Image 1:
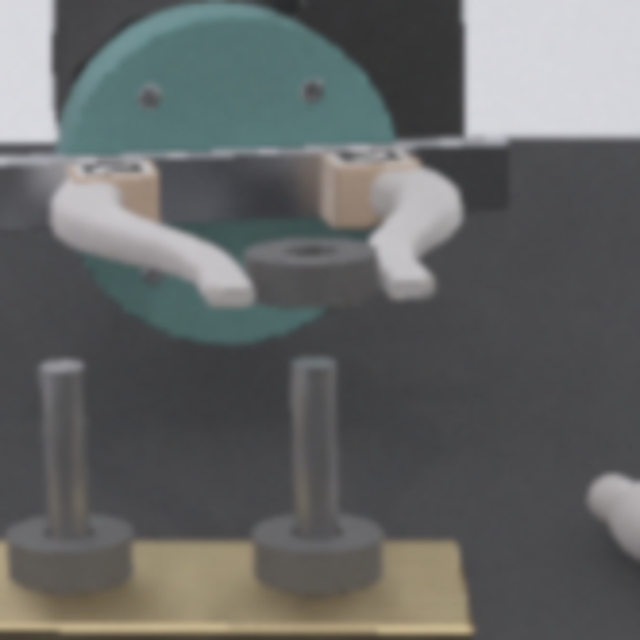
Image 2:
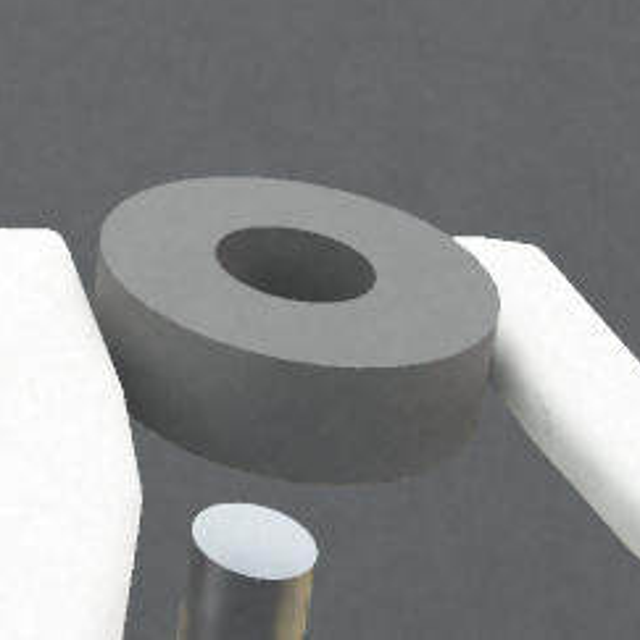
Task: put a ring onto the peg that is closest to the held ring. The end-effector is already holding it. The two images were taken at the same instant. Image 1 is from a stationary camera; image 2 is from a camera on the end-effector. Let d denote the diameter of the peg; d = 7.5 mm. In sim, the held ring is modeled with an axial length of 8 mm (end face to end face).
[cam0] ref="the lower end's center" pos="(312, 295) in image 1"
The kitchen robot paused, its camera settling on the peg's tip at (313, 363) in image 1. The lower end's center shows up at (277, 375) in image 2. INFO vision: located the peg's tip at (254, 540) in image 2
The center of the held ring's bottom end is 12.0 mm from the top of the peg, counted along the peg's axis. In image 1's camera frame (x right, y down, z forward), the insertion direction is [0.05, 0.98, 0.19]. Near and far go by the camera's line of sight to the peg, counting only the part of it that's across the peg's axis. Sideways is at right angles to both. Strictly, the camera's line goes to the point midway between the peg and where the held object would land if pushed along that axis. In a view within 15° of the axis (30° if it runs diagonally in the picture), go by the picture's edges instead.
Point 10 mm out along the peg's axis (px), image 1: (311, 306)
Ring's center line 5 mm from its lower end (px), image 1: (311, 266)
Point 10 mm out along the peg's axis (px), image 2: (275, 402)
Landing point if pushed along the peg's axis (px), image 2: (252, 540)
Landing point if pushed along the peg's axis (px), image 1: (313, 362)
